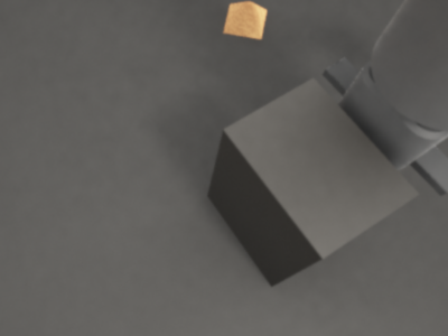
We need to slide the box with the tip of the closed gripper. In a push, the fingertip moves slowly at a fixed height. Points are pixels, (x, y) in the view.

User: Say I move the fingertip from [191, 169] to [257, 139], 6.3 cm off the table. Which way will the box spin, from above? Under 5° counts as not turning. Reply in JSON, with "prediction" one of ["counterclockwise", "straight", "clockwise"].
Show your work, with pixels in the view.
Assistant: In the view, it goes mostly right.
The center of mass is at [289, 195]. Projected to the push's height, it's at [298, 185].
The push's line passes above the center of mass.
Pushing right, above the center of mass, turns it clockwise.
Answer: {"prediction": "clockwise"}
